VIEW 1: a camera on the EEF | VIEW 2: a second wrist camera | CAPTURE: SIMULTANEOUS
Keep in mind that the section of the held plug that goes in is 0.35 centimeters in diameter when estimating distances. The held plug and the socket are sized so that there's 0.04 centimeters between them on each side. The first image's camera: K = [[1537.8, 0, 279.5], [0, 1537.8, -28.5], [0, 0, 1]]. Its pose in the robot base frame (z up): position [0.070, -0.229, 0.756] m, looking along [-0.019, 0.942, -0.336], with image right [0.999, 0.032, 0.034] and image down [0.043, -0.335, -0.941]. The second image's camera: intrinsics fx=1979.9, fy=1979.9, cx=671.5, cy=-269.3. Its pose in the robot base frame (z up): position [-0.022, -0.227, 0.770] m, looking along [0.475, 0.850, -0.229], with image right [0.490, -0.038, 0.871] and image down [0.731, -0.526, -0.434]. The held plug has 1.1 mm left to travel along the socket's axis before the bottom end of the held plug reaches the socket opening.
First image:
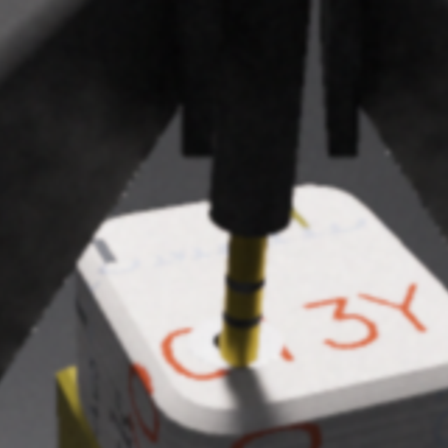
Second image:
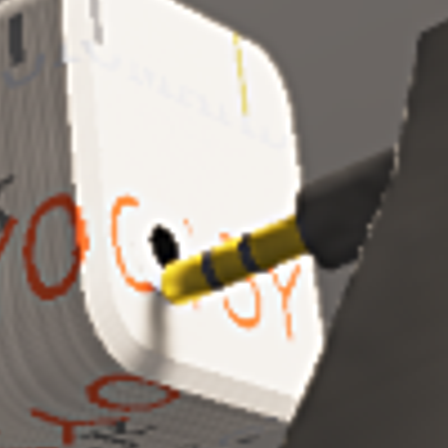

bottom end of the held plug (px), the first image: (238, 359)
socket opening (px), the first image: (235, 341)
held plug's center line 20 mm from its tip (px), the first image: (255, 152)
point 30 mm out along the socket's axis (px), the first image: (244, 31)
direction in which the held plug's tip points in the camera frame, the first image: [-0.08, 0.94, 0.33]
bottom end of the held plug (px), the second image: (169, 288)
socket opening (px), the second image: (164, 248)
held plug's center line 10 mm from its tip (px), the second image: (275, 244)
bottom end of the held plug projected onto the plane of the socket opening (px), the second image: (158, 293)
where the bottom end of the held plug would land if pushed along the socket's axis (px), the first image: (238, 370)
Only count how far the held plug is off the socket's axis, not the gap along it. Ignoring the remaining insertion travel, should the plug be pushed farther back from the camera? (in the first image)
Yes.
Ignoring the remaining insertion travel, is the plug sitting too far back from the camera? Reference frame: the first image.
No.
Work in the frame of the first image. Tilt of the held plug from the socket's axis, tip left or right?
left
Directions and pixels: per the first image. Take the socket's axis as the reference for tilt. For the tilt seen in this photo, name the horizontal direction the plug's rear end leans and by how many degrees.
Right, 2.5°
